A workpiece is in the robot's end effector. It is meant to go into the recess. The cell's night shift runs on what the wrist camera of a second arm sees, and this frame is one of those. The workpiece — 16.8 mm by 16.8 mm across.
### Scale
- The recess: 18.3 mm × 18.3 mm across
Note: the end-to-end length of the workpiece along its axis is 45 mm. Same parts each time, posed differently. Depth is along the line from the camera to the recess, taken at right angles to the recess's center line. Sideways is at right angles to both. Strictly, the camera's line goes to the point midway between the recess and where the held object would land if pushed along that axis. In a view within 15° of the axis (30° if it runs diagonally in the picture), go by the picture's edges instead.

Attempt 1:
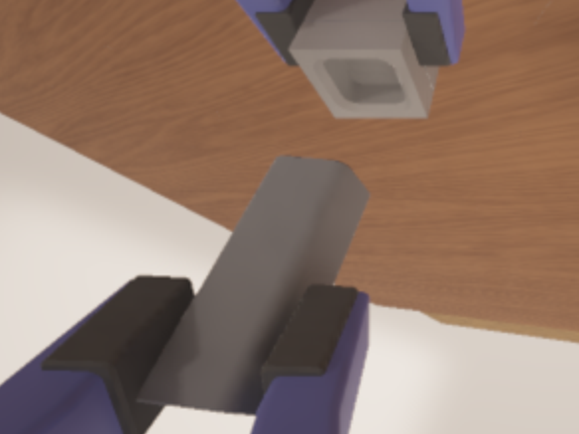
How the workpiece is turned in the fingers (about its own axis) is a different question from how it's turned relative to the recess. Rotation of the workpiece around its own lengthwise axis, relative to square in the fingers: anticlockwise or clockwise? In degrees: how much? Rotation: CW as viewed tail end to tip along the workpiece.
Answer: anticlockwise, 12°
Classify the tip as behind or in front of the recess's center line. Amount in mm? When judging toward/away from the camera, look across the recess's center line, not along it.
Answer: in front, 2 mm
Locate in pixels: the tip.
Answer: x=326, y=176

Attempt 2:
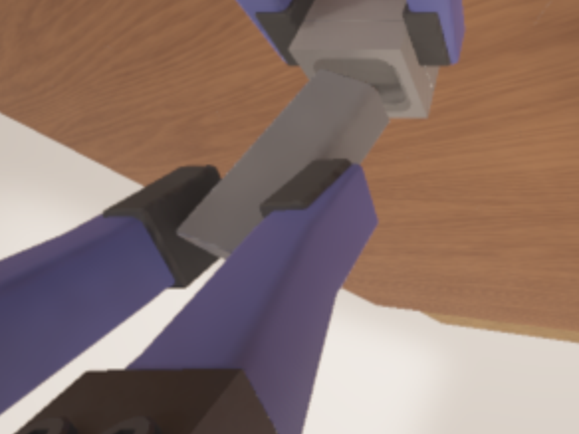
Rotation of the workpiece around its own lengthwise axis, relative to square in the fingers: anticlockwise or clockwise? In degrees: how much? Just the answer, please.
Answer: clockwise, 10°
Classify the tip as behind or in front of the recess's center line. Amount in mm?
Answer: in front, 2 mm
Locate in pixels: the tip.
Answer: x=356, y=96

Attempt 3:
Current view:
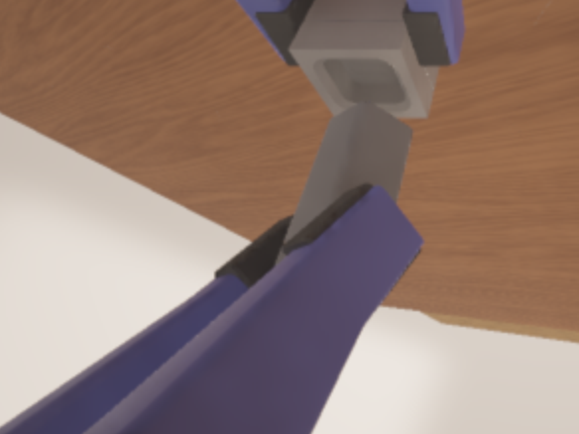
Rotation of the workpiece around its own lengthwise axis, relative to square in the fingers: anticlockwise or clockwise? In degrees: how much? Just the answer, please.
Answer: 0°
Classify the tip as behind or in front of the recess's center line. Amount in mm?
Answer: behind, 3 mm
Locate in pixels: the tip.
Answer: x=372, y=125

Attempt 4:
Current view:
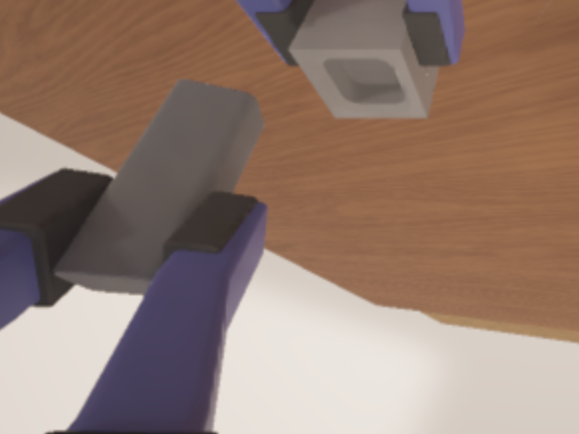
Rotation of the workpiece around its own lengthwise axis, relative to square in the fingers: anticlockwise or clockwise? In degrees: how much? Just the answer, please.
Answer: 0°
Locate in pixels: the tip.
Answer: x=224, y=104

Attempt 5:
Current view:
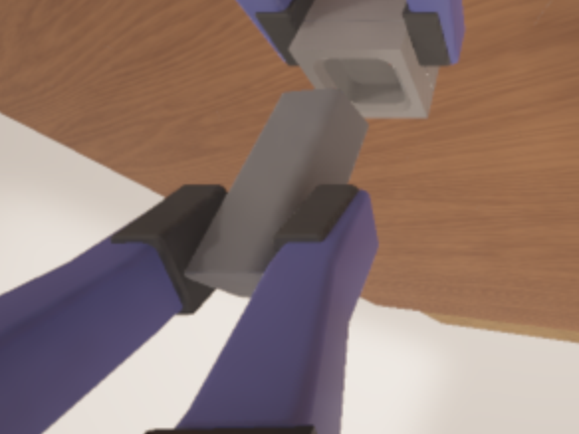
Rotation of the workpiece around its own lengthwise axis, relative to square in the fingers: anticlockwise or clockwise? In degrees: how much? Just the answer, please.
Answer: anticlockwise, 11°
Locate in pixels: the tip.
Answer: x=327, y=110

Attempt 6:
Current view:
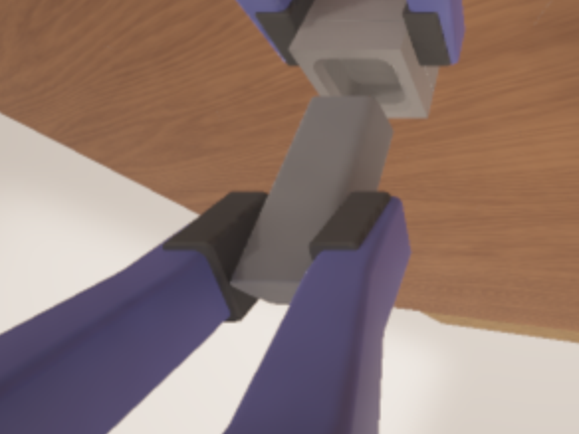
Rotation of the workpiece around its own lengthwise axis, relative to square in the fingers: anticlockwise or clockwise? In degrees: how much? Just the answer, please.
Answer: 0°
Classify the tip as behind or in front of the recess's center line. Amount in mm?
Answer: 0 mm
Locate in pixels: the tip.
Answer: x=354, y=115

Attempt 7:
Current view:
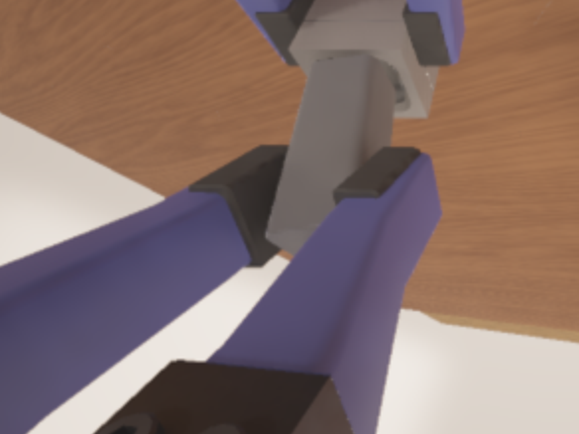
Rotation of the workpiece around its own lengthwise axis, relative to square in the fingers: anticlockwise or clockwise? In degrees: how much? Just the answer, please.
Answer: clockwise, 4°
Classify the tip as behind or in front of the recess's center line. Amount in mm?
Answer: in front, 4 mm
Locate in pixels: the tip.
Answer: x=355, y=80

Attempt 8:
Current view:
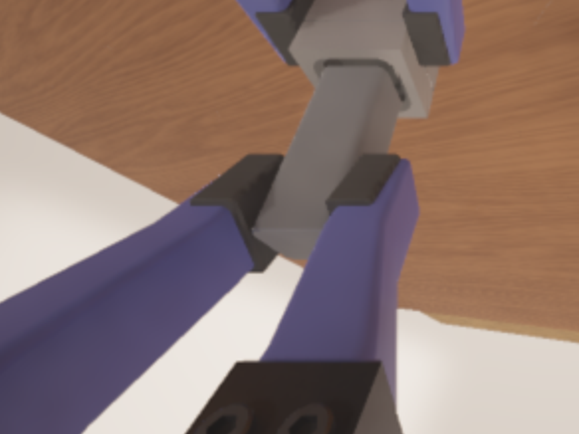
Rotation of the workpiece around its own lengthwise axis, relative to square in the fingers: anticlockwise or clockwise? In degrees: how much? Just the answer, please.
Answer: 0°
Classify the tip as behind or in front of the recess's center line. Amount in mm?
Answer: 0 mm
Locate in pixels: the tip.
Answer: x=364, y=87
